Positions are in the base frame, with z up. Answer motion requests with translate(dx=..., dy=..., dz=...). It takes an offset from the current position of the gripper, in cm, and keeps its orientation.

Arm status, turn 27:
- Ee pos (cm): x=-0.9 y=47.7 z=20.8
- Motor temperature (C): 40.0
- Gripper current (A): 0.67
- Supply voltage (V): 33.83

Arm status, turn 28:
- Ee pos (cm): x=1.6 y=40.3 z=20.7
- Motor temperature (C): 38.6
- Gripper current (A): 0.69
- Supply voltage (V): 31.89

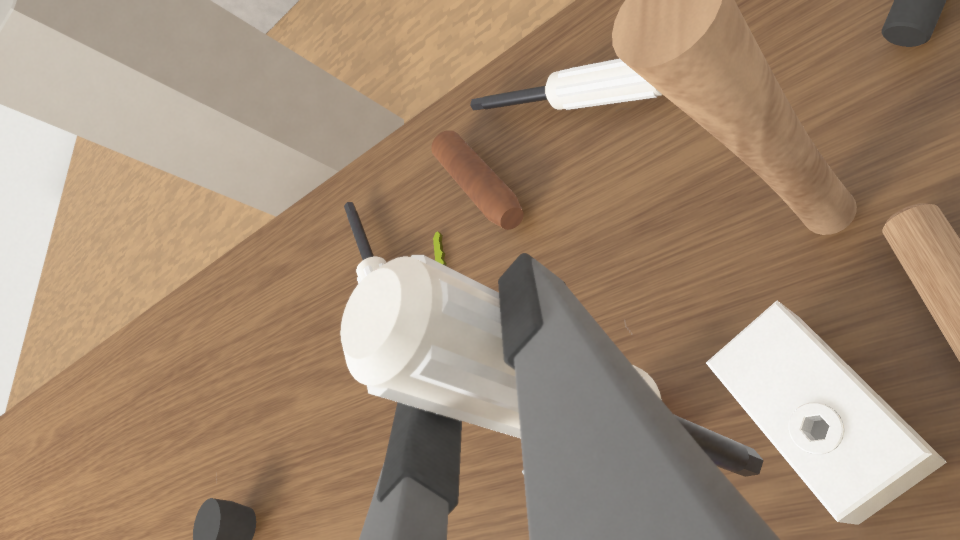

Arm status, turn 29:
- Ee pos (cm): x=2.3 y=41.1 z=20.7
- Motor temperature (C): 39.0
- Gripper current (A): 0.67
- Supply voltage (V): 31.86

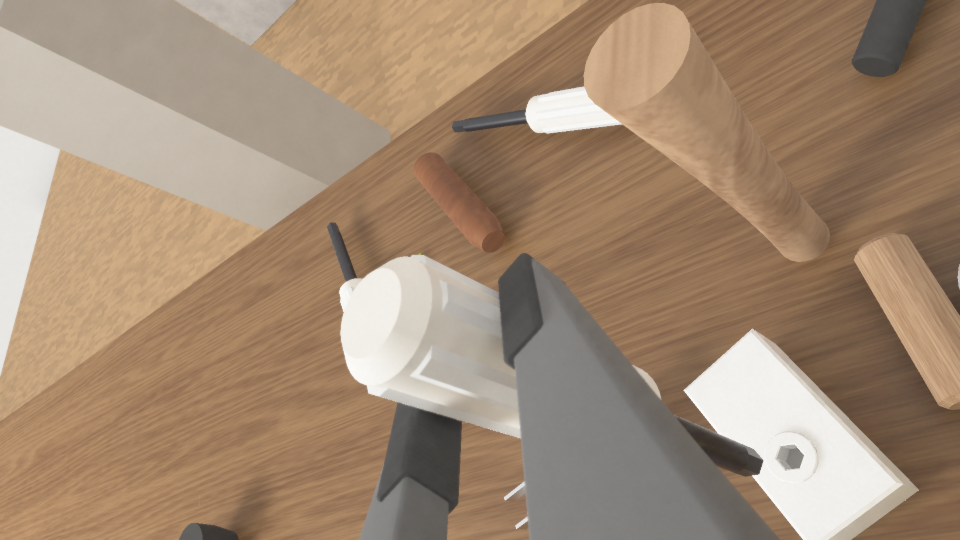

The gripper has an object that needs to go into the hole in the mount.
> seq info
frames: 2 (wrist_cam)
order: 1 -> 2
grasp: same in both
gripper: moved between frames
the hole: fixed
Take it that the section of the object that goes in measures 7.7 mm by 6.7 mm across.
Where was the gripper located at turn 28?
x=1.6 y=40.3 z=20.7
